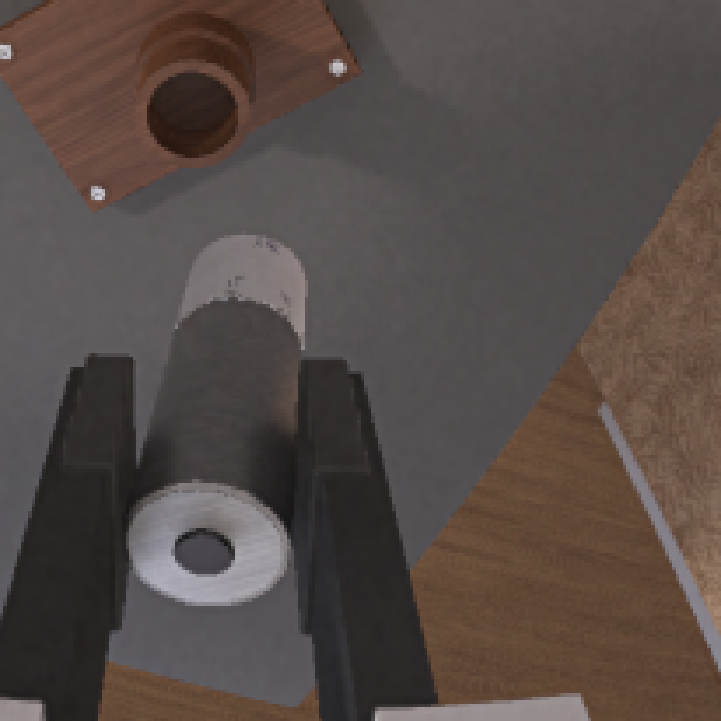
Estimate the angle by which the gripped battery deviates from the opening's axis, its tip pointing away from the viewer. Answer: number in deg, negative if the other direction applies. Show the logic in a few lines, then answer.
Tip at (247, 285)
50 mm back along its center line: (220, 453)
If it were straight, that would be at (256, 469)
The difference has a component of 15.4 px toward the viewer
At about 5.37 px/mm, that's 15.4 / 5.37 = 2.9 mm
Its back end leans asin(2.9 / 50) = 3° that way, so its tip points away from the viewer
Answer: +3
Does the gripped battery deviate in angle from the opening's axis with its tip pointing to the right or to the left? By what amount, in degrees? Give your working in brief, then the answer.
Tip at (247, 285)
50 mm back along its center line: (220, 453)
If it were straight, that would be at (256, 469)
The difference has a component of 35.9 px to the left
At about 7.26 px/mm, that's 35.9 / 7.26 = 4.9 mm
Its back end leans asin(4.9 / 50) = 6° that way, so its tip points to the right
Answer: right, 6°
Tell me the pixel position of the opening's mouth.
(192, 115)
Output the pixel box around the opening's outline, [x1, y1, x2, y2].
[146, 72, 238, 157]
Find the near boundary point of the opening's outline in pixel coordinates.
(192, 72)
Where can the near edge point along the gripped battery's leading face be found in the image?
(248, 232)
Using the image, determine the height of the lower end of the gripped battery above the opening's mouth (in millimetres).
83.2 mm
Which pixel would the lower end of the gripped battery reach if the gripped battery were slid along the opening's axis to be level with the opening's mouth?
(238, 113)
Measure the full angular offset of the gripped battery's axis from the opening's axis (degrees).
7°
